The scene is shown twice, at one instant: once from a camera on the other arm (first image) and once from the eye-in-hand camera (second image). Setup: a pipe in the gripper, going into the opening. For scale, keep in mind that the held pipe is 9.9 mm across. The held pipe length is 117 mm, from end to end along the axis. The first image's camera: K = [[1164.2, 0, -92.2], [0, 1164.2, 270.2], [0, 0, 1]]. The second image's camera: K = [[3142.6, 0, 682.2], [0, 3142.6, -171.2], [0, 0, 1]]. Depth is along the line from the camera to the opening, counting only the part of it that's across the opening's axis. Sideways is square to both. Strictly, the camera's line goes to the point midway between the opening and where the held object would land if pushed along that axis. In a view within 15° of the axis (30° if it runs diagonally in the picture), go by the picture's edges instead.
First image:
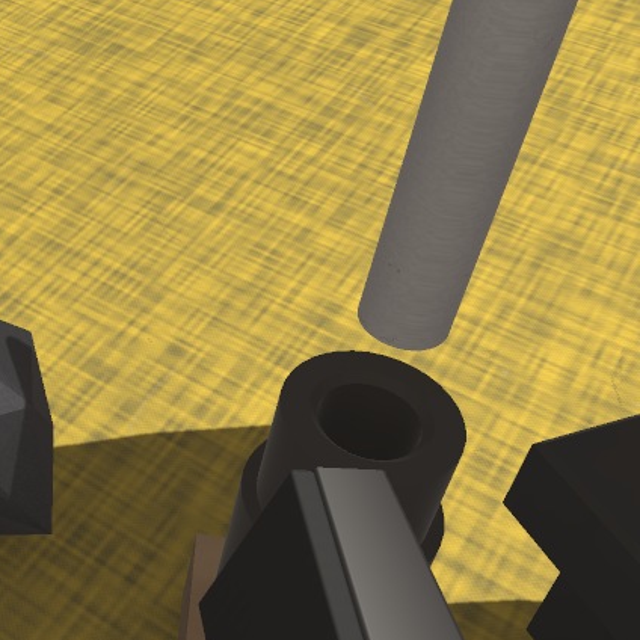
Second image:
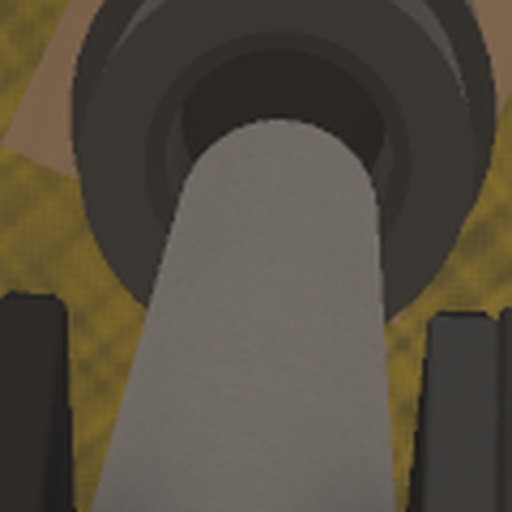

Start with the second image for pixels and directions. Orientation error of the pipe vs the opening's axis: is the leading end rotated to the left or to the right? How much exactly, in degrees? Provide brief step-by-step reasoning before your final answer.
Leading end at [278, 218]
30 mm back along its center line: [263, 354]
If it were straight, that would be at [260, 356]
The difference has a component of 2.3 px to the right
At about 24.83 px/mm, that's 2.3 / 24.83 = 0.1 mm
Its rear end leans asin(0.1 / 30) = 0° that way
Answer: 0°
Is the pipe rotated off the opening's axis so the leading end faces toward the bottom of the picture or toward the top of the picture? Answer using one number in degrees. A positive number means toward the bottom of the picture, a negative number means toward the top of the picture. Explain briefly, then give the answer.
Leading end at [278, 218]
30 mm back along its center line: [263, 354]
If it were straight, that would be at [260, 356]
The difference has a component of 1.8 px toward the top of the picture
At about 24.29 px/mm, that's 1.8 / 24.29 = 0.1 mm
Its rear end leans asin(0.1 / 30) = 0° that way
Answer: 0
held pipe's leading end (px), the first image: [403, 319]
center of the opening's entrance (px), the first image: [371, 414]
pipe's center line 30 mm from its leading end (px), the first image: [480, 96]
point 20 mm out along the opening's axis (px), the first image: [413, 295]
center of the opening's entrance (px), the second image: [278, 162]
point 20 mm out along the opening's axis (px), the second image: [268, 232]
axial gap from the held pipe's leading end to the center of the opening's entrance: 16.0 mm
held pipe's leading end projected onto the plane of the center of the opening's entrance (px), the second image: [284, 163]
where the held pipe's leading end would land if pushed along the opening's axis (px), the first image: [370, 412]
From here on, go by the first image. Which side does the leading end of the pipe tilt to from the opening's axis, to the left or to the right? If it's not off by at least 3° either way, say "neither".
neither
